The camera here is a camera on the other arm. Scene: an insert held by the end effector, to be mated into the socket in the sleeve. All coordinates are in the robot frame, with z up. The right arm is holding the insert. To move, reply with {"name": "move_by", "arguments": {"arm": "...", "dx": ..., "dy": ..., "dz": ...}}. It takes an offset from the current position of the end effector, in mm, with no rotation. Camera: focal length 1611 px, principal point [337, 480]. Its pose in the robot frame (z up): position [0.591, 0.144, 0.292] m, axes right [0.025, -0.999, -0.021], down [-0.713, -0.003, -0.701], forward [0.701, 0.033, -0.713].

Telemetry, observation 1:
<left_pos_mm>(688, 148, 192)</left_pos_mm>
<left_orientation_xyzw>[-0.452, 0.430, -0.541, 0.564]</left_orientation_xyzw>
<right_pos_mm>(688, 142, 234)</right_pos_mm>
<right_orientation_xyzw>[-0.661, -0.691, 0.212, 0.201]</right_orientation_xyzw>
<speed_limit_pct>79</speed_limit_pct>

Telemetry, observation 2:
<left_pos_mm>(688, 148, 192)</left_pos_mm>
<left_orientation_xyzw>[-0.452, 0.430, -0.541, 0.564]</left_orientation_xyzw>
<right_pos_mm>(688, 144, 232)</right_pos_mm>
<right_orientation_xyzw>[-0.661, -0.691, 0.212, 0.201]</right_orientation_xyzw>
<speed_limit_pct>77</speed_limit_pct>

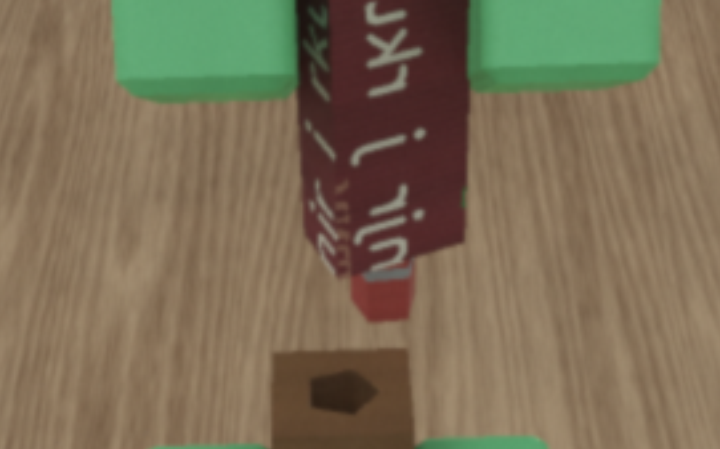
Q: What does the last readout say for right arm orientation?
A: [-0.661, -0.691, 0.212, 0.201]
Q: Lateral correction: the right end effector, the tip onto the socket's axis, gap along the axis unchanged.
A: {"name": "move_by", "arguments": {"arm": "right", "dx": -6, "dy": 3, "dz": 0}}
